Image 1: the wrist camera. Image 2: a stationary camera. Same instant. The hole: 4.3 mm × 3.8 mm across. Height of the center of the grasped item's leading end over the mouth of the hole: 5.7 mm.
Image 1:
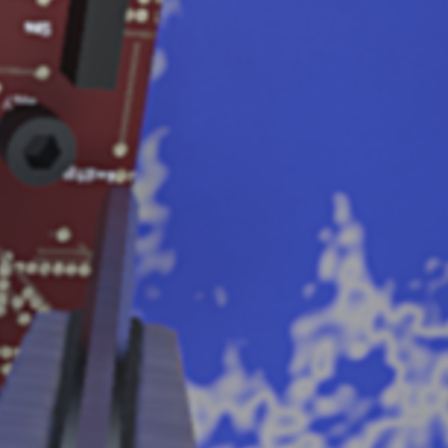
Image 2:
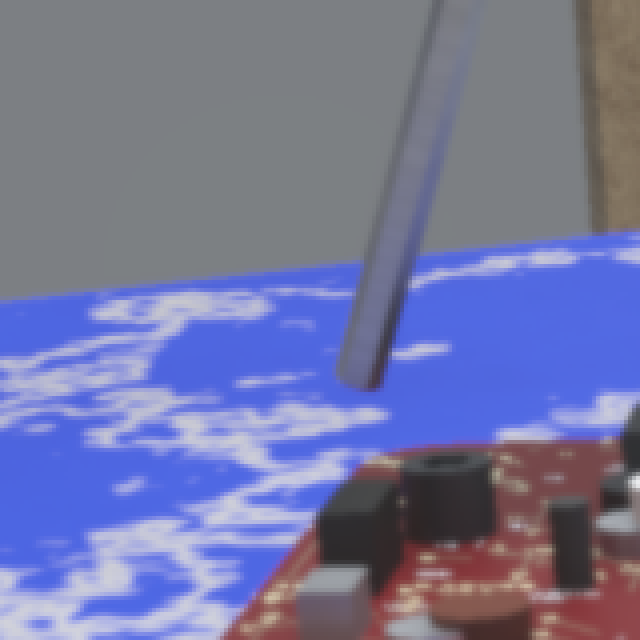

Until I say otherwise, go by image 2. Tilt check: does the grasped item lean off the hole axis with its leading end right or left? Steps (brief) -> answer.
Leading end at (356, 384)
20 mm back along its center line: (421, 143)
If it were straight, that would be at (334, 133)
The difference has a component of 85.9 px right
At about 12.91 px/mm, that's 85.9 / 12.91 = 6.7 mm
Its tail end leans asin(6.7 / 20) = 20° that way, so its leading end points left
Final answer: left
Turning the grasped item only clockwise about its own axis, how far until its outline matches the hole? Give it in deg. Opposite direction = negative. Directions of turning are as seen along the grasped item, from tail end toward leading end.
1
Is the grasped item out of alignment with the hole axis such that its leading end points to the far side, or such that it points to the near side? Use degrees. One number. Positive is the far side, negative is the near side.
4
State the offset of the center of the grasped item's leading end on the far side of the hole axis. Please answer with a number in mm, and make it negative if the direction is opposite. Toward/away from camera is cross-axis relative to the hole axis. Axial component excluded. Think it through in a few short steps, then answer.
Image 2: leading end at (356, 384), hole at (445, 461)
Image 1: leading end at (120, 201), hole at (42, 152)
Let g be the gap along the axis, d the offset away from image 2's camera, and s the offset to the right in image 2
s ≈ -6.4 mm
In image 2 it looks 6.6 mm out along the axis: 0.97 g + 0.23 d = 6.6
In image 1 it looks 9.0 mm out along the axis: 0.41 g + 0.75 d - 0.51 s = 9.0
Solving: g = 5.7 mm, d = 4.5 mm
Final answer: 4.5
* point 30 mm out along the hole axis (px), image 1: (131, 258)
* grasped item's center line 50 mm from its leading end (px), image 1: (96, 400)
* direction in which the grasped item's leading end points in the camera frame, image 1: [0.03, -0.26, 0.97]
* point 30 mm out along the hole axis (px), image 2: (413, 79)
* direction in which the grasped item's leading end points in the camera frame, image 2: [-0.25, 0.94, 0.24]
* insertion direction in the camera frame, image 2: [0.09, 0.98, 0.18]
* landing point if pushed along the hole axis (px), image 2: (362, 455)
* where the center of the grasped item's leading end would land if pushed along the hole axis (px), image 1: (103, 183)
